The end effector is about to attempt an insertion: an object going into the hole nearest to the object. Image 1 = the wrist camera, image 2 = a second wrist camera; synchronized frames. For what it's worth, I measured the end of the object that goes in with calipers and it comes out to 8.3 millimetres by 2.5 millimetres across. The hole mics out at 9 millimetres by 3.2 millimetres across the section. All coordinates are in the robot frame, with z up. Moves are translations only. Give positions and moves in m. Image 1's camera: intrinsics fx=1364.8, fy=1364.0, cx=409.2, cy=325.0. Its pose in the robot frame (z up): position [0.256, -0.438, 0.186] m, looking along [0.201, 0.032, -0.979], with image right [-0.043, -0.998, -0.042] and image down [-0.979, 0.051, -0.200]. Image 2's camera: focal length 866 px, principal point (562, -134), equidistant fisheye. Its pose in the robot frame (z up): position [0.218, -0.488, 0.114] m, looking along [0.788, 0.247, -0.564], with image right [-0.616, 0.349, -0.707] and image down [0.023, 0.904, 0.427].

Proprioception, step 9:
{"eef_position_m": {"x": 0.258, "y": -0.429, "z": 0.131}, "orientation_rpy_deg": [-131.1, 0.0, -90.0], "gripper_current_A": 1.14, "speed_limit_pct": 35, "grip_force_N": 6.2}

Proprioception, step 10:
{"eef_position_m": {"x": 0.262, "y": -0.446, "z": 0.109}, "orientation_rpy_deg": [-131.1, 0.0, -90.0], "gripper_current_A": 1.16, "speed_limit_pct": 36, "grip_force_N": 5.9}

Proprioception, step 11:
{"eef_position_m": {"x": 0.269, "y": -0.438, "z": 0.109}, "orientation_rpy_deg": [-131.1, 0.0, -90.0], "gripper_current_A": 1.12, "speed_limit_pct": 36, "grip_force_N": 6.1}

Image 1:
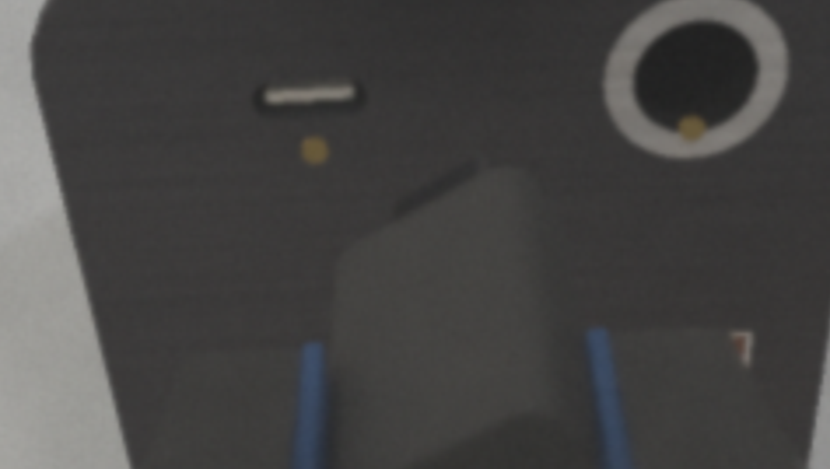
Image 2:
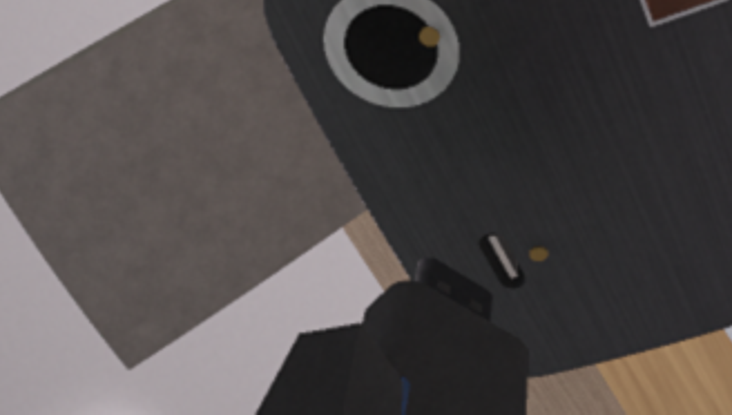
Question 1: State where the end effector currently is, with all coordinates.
{"x": 0.269, "y": -0.438, "z": 0.109}
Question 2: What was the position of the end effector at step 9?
{"x": 0.258, "y": -0.429, "z": 0.131}
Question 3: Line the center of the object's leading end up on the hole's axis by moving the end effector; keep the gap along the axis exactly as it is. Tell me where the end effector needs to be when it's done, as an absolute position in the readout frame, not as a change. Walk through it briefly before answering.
Now at {"x": 0.269, "y": -0.438, "z": 0.109}
Move by {"x": 0.000, "y": 0.010, "z": 0.000}
x: 0.269 + 0.000 = 0.269
y: -0.438 + 0.010 = -0.428
z: 0.109 + 0.000 = 0.109
Answer: {"x": 0.269, "y": -0.428, "z": 0.109}
